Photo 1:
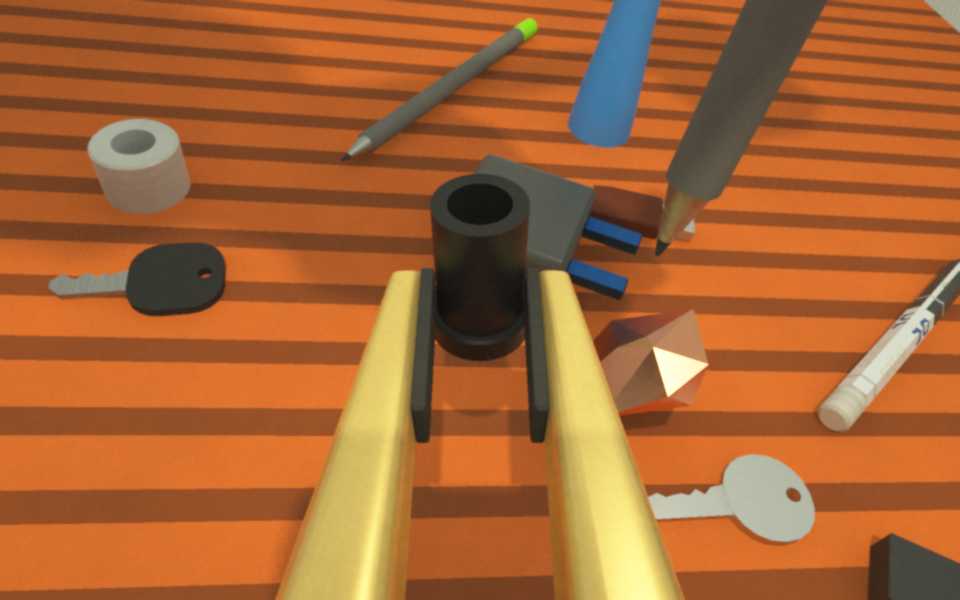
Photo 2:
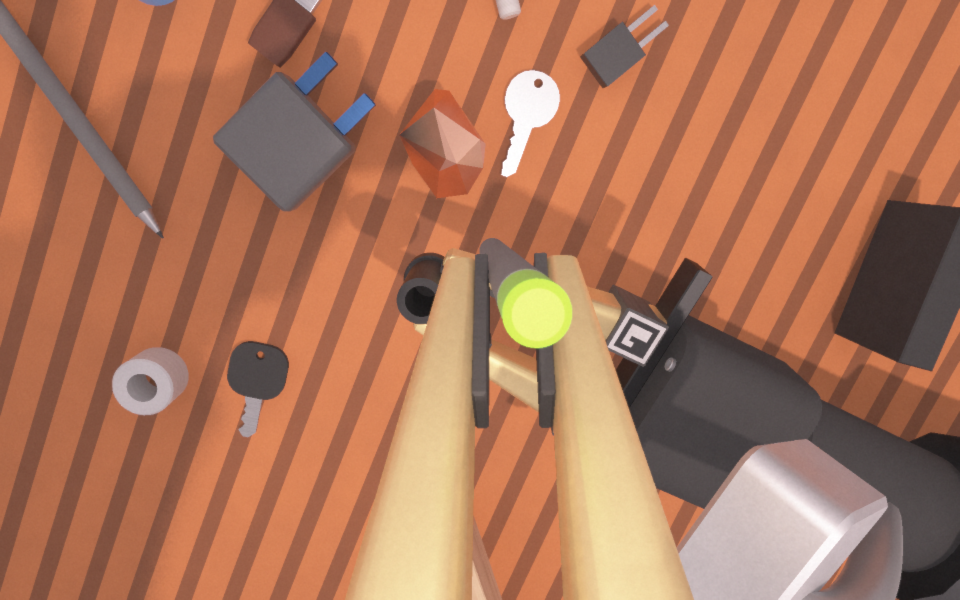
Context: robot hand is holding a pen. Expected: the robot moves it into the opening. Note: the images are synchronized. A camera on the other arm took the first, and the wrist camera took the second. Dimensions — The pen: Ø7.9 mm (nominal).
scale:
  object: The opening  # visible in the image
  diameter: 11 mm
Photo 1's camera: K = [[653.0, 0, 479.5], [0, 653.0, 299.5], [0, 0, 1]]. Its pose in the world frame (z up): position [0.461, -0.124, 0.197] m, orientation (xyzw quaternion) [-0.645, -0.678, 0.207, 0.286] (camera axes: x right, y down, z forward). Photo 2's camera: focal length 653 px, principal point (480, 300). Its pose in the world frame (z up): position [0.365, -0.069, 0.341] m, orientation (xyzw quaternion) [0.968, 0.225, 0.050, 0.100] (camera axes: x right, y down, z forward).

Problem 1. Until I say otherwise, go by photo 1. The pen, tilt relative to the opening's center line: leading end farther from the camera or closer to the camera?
Closer
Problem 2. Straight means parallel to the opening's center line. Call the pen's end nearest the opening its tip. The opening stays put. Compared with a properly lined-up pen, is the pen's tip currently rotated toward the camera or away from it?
The tip is rotated 3° toward the camera.
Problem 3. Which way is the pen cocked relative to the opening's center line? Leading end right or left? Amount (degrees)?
10° left
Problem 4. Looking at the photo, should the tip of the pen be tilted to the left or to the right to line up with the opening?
To the right.
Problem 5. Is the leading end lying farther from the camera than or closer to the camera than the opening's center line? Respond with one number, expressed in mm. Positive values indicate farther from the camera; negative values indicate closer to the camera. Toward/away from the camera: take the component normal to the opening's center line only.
-8.0
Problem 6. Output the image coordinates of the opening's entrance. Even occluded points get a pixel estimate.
(480, 203)
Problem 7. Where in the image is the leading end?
(657, 254)
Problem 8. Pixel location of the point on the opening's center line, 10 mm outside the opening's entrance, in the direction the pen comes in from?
(480, 151)
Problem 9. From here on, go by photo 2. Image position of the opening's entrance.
(421, 301)
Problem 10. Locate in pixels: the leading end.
(490, 248)
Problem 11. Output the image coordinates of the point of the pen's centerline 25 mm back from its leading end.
(493, 253)
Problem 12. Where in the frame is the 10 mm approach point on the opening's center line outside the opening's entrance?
(417, 311)
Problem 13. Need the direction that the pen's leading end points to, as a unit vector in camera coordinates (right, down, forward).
[-0.02, -0.13, 0.99]
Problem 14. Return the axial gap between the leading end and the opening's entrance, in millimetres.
0.2
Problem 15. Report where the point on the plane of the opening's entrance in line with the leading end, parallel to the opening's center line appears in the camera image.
(490, 248)
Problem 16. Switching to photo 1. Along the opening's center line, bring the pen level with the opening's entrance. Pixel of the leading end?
(656, 255)
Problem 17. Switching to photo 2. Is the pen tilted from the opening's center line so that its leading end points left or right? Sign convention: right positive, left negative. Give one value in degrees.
-1
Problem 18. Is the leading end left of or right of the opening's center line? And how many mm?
17.2 mm right
